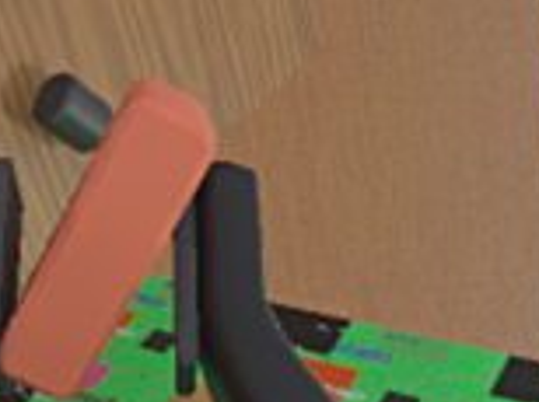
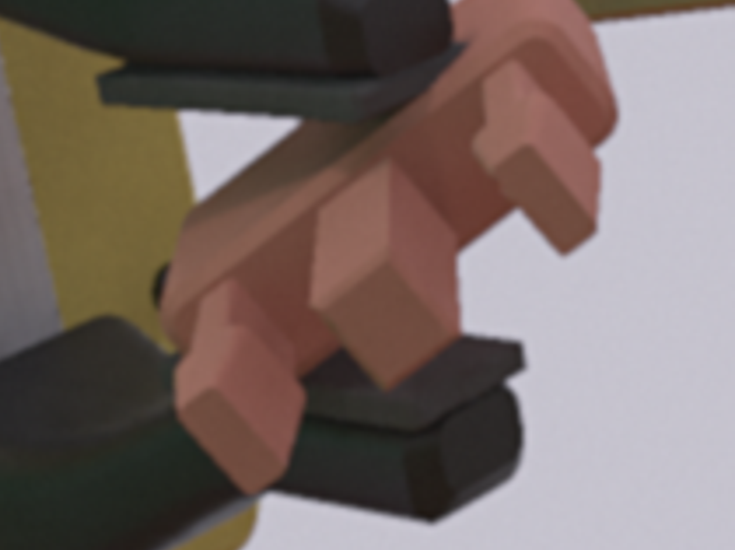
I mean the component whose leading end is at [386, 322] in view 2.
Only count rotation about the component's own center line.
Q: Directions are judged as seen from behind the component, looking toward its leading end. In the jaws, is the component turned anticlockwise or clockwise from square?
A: clockwise
